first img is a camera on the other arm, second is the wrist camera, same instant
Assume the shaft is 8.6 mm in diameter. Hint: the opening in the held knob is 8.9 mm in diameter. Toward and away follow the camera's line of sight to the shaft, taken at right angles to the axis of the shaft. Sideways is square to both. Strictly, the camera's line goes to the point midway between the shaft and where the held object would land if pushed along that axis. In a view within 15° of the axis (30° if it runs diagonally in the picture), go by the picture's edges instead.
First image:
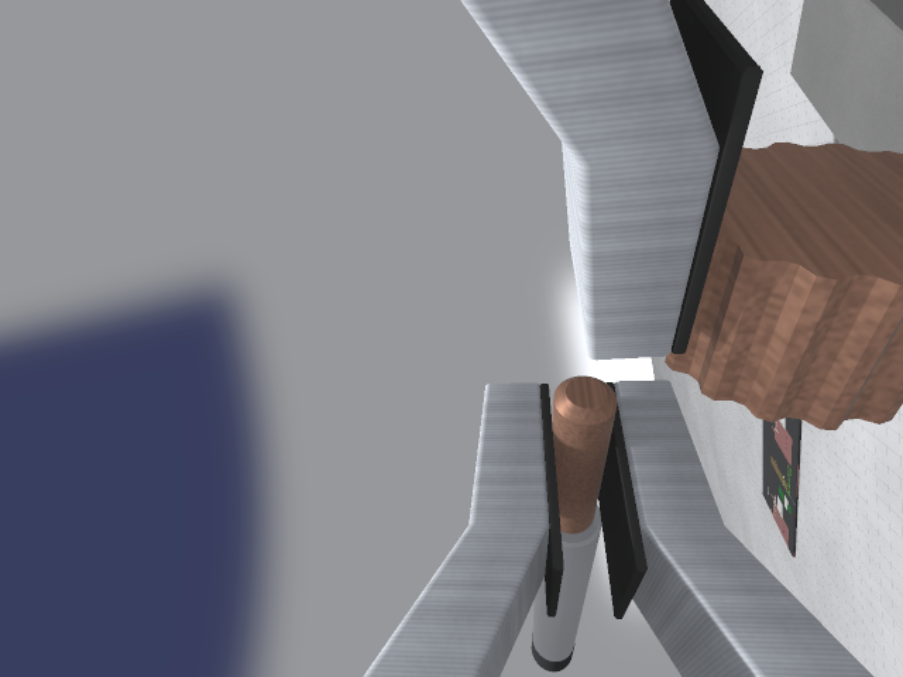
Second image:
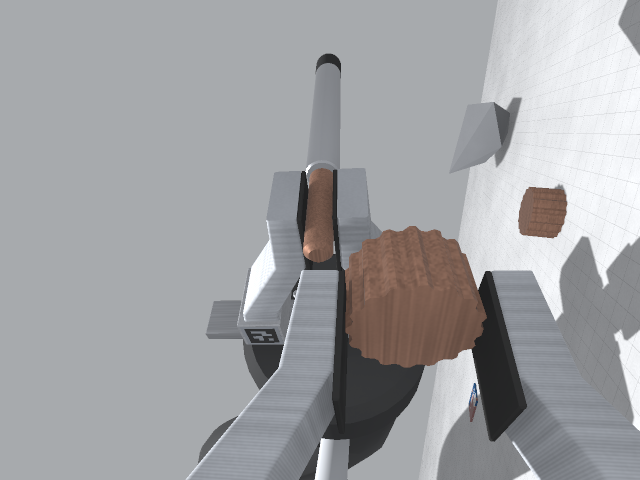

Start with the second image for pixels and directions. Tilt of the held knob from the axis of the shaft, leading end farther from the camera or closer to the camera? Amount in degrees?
farther, 5°

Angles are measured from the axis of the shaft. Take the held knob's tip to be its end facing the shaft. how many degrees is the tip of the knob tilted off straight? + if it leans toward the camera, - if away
-5°

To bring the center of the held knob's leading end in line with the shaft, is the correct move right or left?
left

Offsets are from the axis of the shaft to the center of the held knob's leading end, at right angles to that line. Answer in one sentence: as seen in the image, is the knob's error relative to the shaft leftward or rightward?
Its error is rightward.

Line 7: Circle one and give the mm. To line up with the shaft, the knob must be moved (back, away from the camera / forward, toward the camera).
Back, away from the camera, 2 mm

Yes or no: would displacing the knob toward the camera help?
No
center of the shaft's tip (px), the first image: (586, 392)
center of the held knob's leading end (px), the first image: (778, 334)
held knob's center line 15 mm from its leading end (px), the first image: (822, 225)
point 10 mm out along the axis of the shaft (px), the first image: (592, 341)
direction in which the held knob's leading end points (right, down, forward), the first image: [0.09, 0.75, 0.66]
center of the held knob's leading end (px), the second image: (405, 272)
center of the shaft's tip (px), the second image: (318, 256)
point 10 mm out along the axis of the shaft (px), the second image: (316, 285)
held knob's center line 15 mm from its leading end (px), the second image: (412, 320)
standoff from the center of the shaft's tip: 8 mm
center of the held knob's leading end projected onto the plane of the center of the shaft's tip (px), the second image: (401, 248)
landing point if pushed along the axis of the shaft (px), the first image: (757, 377)

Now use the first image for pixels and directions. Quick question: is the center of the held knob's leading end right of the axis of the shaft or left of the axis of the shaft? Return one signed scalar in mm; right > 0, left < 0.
20

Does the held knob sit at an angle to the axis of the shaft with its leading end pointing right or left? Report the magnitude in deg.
right, 2°

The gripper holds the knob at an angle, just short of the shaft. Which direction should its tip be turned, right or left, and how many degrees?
Left, 2 degrees
